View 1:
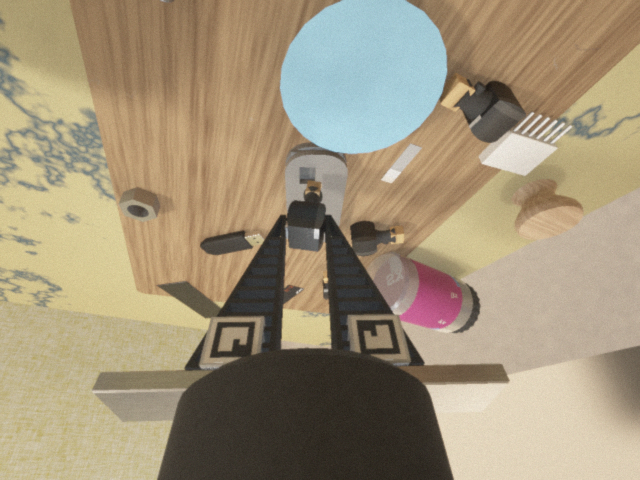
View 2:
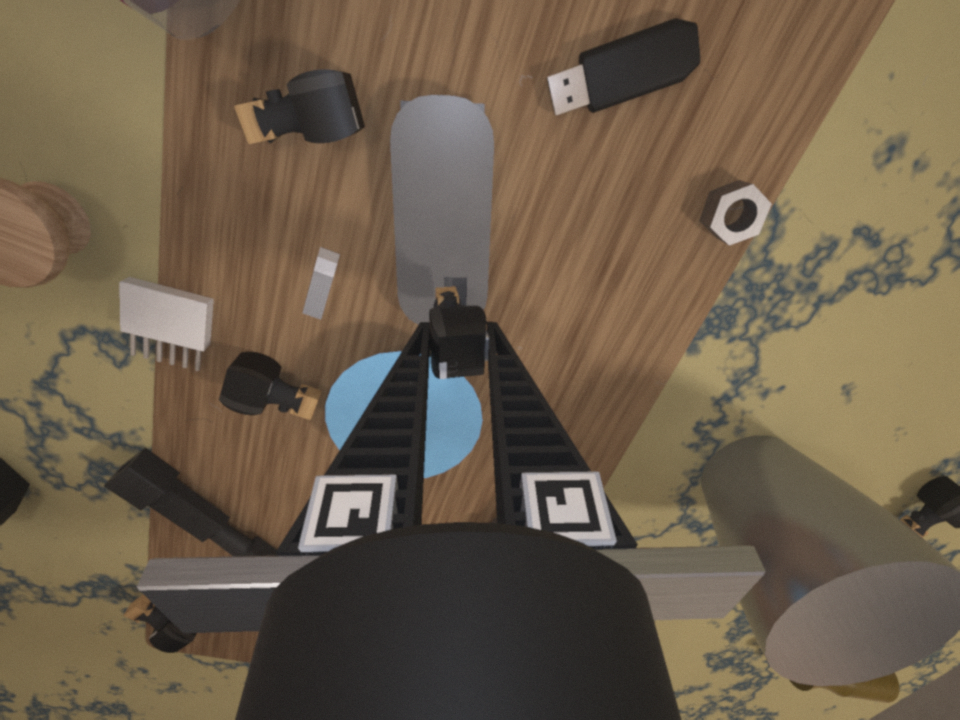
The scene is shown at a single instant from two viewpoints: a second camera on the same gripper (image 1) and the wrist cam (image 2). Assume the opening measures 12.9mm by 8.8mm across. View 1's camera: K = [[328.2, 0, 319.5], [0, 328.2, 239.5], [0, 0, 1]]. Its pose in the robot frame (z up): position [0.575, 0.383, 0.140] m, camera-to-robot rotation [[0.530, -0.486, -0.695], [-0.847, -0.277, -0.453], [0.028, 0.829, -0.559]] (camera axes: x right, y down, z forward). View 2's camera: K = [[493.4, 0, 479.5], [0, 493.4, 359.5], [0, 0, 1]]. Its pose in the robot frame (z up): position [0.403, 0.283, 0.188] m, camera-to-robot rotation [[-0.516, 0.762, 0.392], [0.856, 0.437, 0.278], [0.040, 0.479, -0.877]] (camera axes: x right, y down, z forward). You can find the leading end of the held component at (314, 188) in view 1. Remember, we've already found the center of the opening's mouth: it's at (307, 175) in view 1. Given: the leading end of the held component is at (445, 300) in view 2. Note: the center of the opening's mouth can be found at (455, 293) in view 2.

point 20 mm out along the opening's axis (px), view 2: (455, 313)
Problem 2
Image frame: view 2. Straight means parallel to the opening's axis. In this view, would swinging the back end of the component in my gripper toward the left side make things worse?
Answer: No
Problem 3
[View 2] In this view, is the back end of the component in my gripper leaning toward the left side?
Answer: No
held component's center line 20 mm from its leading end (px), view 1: (309, 214)
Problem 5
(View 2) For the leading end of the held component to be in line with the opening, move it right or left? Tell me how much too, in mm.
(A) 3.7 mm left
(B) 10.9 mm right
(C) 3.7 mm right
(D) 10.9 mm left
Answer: C
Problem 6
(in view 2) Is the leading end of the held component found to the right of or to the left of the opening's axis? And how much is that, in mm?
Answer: 3.7 mm left
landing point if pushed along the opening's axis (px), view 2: (445, 291)
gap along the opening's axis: 9.0 mm
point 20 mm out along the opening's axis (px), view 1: (307, 203)
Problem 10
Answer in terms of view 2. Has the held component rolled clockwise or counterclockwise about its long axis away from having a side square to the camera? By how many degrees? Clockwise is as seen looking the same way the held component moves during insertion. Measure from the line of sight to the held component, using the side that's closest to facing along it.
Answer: 14° clockwise
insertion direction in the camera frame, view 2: [-0.04, -0.48, 0.88]
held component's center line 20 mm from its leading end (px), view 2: (453, 328)
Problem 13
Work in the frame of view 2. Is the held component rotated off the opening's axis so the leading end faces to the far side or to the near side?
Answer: near side
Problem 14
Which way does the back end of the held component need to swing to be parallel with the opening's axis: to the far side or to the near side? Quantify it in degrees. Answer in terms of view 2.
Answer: 7° to the near side
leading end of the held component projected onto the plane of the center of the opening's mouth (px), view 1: (314, 176)
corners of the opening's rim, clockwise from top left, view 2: (443, 277), (467, 277), (466, 308), (443, 308)
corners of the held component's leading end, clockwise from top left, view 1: (308, 180), (321, 181), (320, 197), (308, 195)
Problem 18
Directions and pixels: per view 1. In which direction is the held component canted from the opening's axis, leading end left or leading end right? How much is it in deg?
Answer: 9° right
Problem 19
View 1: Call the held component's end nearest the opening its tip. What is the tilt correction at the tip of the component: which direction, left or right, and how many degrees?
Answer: Left, 9°
